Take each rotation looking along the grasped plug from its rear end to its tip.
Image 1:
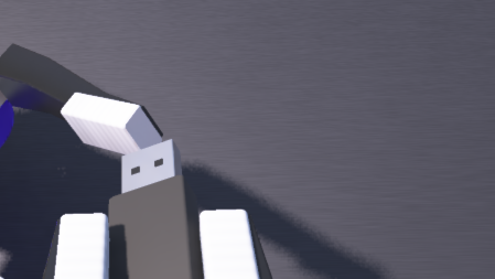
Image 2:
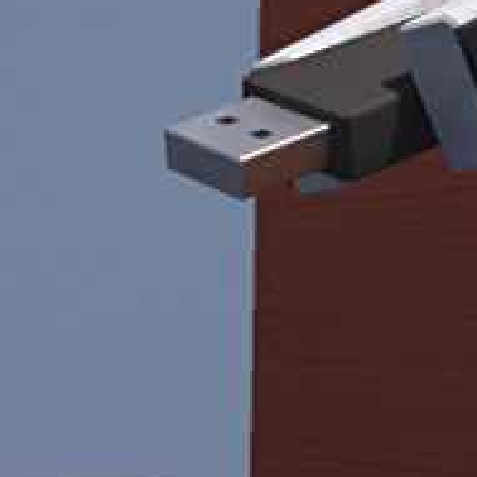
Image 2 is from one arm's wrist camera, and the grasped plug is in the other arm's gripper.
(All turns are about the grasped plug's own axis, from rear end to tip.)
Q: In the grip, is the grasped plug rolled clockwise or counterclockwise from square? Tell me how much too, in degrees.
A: Counterclockwise, 23°
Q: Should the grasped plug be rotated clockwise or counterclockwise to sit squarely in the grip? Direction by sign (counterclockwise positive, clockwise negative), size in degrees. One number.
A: -23
